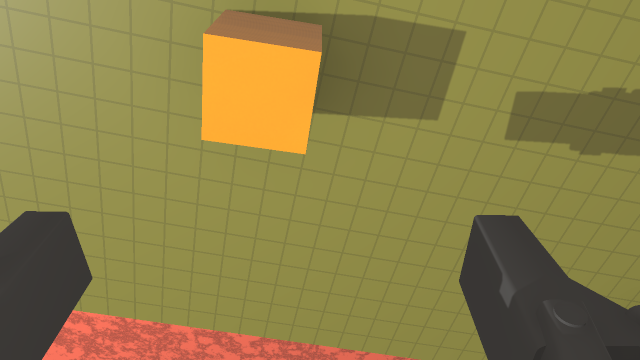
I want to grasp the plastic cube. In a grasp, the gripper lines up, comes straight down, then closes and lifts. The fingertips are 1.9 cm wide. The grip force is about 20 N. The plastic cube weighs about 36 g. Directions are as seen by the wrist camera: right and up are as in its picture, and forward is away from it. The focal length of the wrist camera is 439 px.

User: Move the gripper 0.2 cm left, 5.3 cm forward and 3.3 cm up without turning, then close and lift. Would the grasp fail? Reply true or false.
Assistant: false

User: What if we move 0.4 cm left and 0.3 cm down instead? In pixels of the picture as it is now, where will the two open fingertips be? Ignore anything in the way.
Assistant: [61, 261] and [445, 265]

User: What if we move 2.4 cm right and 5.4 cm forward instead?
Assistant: [236, 223] and [482, 225]

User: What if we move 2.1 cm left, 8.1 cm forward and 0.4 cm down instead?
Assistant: [137, 225] and [346, 227]

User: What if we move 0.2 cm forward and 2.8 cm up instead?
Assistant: [86, 119] and [462, 122]

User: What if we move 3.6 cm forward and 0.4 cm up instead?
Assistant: [146, 217] and [426, 219]

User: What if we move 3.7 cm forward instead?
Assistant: [148, 228] and [425, 230]

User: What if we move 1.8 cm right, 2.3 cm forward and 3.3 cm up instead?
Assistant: [193, 112] and [503, 115]

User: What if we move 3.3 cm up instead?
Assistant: [81, 96] and [466, 100]
